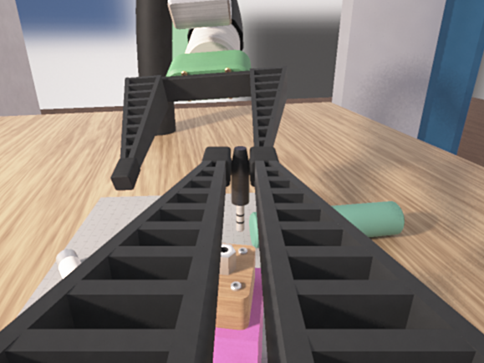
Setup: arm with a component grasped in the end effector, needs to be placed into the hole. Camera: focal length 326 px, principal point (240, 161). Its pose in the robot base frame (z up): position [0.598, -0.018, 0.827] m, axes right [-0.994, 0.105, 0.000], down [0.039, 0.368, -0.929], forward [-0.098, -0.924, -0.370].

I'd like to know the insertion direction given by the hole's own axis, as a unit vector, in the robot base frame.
[0.00, 0.00, -1.00]

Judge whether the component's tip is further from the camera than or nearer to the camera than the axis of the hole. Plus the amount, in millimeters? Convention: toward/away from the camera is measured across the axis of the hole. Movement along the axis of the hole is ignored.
Further, 8.0 mm

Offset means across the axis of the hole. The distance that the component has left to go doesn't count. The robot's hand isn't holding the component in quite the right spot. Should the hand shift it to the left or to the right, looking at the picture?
It should shift it to the left.

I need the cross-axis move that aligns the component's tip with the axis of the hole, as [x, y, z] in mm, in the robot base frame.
[7.6, 7.4, 0.0]

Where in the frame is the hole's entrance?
(223, 249)

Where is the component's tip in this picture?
(240, 230)

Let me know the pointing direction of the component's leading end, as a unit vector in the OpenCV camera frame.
[0.00, 0.93, 0.37]

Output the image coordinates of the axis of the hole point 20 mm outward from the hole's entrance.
(222, 207)

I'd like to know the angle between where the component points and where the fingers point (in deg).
90°

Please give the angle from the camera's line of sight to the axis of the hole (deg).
53°

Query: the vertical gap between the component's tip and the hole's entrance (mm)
4.1 mm

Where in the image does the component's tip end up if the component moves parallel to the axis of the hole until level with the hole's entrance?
(240, 238)
